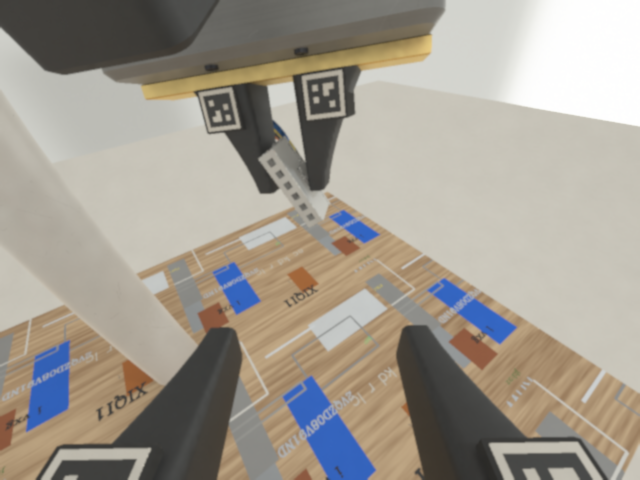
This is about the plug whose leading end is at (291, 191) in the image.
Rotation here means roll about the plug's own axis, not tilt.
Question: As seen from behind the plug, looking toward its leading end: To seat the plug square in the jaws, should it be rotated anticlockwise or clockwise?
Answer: Anticlockwise
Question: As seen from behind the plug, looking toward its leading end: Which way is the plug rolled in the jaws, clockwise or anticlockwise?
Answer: Clockwise
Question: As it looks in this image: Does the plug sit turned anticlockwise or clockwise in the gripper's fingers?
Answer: Anticlockwise
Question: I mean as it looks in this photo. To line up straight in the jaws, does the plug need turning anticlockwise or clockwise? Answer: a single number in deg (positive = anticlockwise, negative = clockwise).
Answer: -26
